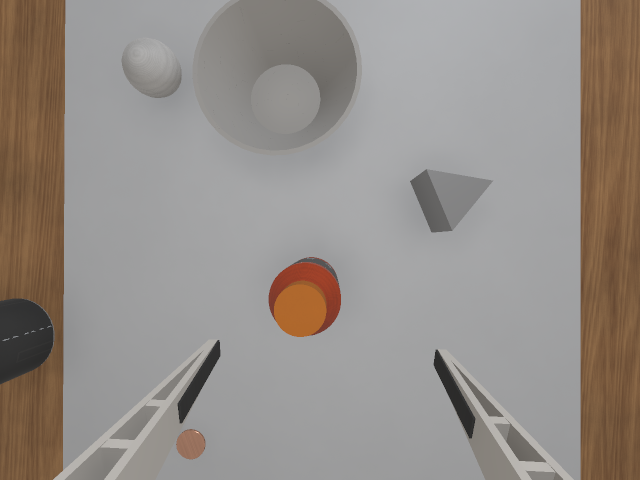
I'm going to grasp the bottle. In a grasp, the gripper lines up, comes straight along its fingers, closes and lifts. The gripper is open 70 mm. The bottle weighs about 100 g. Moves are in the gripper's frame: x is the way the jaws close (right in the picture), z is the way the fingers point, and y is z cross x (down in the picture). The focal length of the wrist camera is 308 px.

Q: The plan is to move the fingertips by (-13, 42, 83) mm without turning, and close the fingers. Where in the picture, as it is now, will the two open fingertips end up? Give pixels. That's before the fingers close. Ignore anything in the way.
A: (250, 327) and (362, 332)

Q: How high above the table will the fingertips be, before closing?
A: 75 mm

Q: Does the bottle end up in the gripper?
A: No
